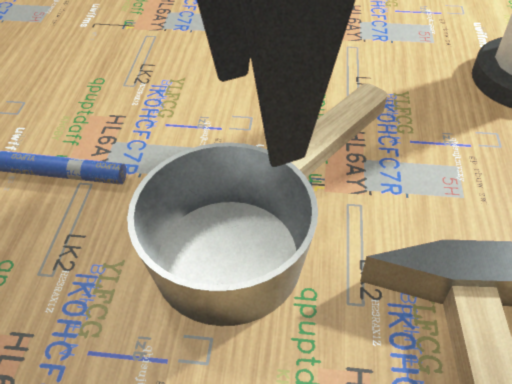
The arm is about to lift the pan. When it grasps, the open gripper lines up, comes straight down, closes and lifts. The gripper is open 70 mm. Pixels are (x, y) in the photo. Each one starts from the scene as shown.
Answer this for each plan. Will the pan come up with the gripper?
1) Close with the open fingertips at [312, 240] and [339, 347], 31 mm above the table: No
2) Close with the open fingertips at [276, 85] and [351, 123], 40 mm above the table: No
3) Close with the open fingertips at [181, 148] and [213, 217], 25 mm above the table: Yes
